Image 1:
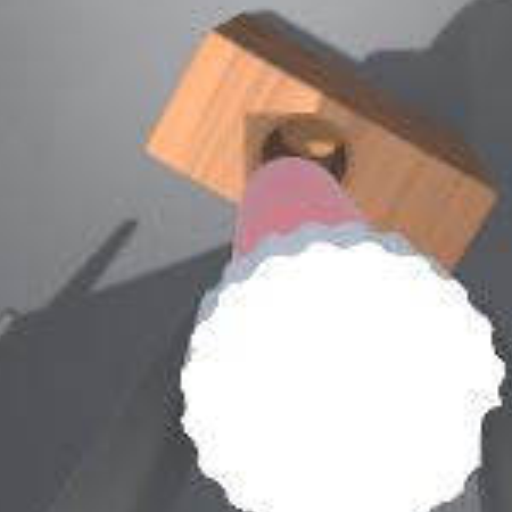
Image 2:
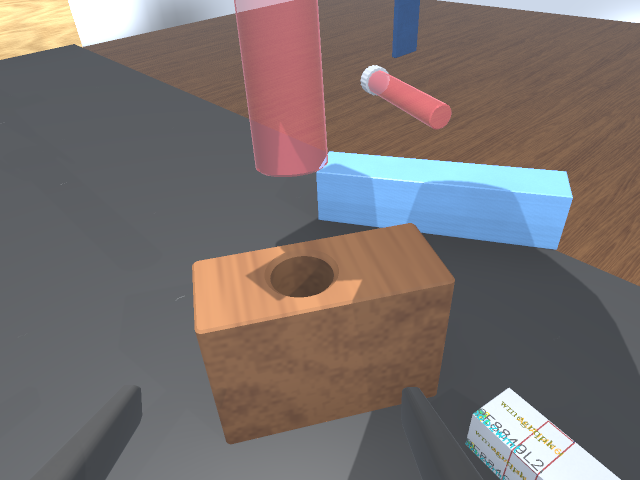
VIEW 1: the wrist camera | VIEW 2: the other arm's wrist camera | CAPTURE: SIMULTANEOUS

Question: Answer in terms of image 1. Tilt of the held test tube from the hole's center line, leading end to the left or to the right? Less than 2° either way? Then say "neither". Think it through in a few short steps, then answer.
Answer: Leading end at (291, 207)
50 mm back along its center line: (302, 247)
If it were straight, that would be at (271, 289)
The difference has a component of 31.8 px to the right
At about 5.74 px/mm, that's 31.8 / 5.74 = 5.5 mm
Its rear end leans asin(5.5 / 50) = 6° that way, so its leading end points to the left
So: left

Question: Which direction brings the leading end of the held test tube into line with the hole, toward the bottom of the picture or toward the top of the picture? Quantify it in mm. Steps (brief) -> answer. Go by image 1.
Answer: Leading end at (291, 207), hole at (303, 161)
Gap along the axis ≈ 44.3 mm
Pushed straight in, it lands at (303, 160)
Its miss has a component of 0.9 px toward the top of the picture
Scale that way ≈ 3.5 px/mm
Offset = 0.9 / 3.5 = 0.3 mm
So: down, 0.3 mm

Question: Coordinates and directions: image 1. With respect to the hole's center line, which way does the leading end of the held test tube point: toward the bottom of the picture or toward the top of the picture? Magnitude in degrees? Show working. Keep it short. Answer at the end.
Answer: Leading end at (291, 207)
50 mm back along its center line: (302, 247)
If it were straight, that would be at (271, 289)
The difference has a component of 40.7 px toward the top of the picture
At about 5.34 px/mm, that's 40.7 / 5.34 = 7.6 mm
Its rear end leans asin(7.6 / 50) = 9° that way, so its leading end points toward the bottom of the picture
So: down, 9°
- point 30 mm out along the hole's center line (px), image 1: (296, 191)
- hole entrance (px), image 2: (301, 271)
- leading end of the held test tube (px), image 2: (292, 166)
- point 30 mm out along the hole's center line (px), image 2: (295, 204)
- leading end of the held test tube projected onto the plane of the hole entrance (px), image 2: (301, 271)
